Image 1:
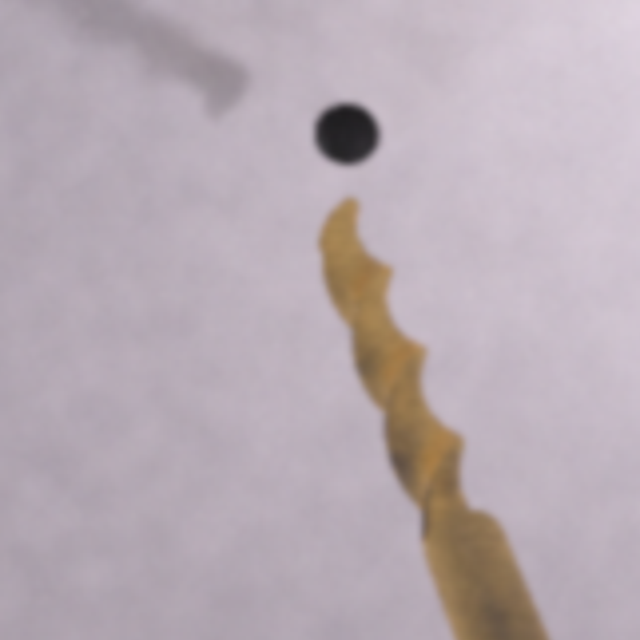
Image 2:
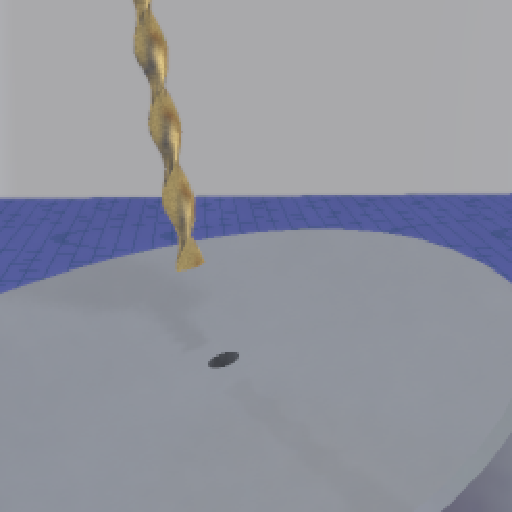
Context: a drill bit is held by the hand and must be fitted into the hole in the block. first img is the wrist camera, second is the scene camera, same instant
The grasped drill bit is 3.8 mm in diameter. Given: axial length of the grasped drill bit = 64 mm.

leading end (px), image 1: (338, 225)
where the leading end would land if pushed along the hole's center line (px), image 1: (333, 130)
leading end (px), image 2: (190, 266)
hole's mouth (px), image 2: (223, 359)
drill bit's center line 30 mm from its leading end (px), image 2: (147, 32)
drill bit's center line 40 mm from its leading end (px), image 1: (485, 598)
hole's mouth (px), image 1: (346, 134)
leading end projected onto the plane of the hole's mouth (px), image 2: (220, 358)
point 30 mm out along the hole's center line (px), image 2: (150, 136)

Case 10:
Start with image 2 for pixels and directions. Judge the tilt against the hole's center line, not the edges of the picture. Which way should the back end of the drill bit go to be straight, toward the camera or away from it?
Away from the camera, by 4°.
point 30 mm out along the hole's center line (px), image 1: (362, 383)

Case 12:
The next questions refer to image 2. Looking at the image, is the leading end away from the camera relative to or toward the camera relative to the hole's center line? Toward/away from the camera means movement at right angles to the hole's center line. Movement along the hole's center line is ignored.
away

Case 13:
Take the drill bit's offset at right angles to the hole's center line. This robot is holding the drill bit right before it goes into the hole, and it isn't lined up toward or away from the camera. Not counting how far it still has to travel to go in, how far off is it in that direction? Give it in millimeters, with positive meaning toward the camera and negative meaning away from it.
-0.7 mm

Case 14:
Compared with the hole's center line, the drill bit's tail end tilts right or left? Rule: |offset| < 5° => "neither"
right

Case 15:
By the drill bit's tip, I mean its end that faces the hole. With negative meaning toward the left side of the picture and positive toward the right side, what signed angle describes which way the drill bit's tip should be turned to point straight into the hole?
+7°
